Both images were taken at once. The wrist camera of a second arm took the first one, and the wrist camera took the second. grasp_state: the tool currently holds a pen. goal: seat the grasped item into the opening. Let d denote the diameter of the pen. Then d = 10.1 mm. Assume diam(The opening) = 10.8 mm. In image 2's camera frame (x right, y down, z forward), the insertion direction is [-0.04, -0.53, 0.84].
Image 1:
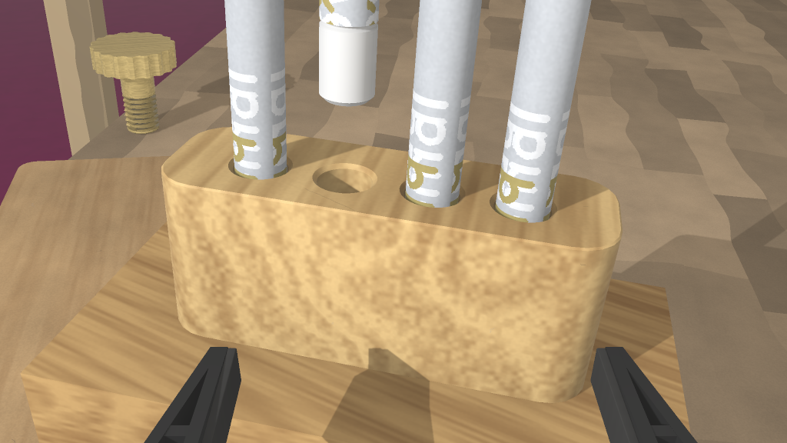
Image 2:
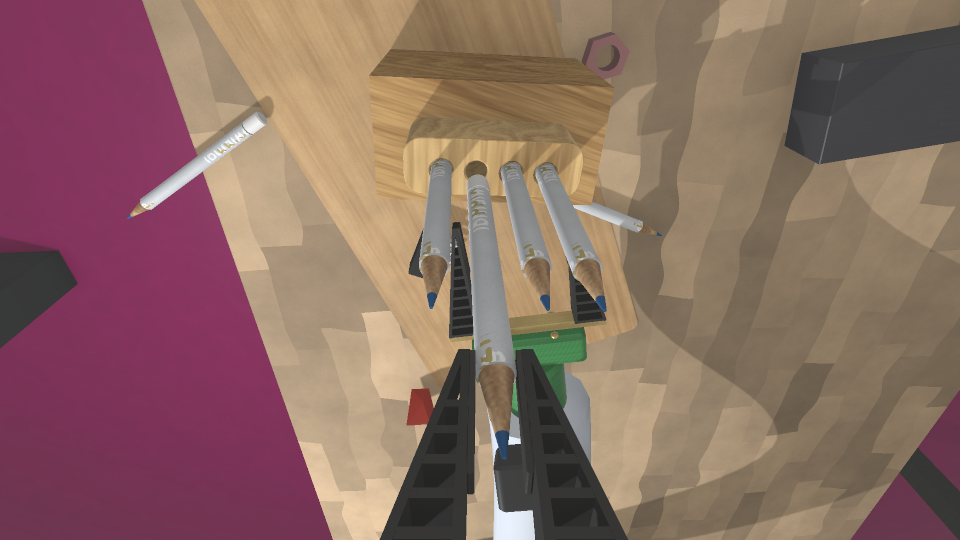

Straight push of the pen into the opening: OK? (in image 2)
Yes. It's lined up and straight, so slide it straight in.
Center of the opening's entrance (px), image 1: (344, 177)
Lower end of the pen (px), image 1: (346, 97)
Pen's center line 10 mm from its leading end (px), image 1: (348, 43)
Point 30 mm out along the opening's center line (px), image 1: (349, 22)
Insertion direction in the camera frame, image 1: [-0.06, 0.86, 0.51]
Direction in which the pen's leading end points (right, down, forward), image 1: [-0.06, 0.86, 0.51]
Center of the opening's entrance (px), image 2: (476, 171)
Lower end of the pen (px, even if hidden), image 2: (477, 184)
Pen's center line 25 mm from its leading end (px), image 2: (479, 207)
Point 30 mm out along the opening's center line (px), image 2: (478, 196)
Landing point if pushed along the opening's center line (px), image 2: (476, 171)
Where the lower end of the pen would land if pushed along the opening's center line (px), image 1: (344, 177)
